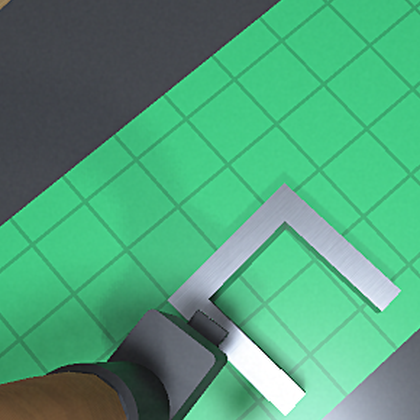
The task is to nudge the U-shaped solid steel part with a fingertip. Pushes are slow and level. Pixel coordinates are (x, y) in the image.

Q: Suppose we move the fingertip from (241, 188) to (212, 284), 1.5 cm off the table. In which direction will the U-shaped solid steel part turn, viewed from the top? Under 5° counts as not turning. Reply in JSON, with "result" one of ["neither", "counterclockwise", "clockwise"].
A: {"result": "counterclockwise"}

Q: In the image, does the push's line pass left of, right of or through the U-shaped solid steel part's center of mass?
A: Left of it

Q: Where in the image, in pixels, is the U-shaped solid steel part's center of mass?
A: (273, 285)

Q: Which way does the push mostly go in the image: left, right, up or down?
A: down
